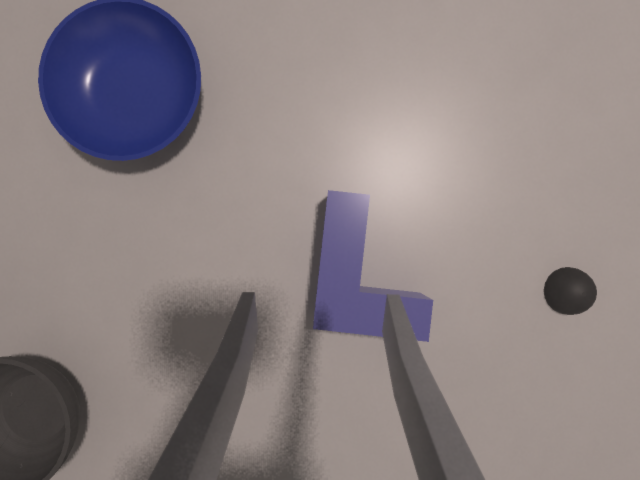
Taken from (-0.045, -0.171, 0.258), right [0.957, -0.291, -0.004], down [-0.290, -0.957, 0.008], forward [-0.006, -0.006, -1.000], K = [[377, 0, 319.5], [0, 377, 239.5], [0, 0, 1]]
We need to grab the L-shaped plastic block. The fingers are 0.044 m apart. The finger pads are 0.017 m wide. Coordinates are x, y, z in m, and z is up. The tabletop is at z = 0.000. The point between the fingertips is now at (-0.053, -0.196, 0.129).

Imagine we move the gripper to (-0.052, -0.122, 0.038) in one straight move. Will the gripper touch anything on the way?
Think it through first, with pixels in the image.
Path of the gripper's tip: (320, 312) to (285, 158)
Height above the table: 0.129 m to 0.038 m
Nothing is in the way.
Answer: No.
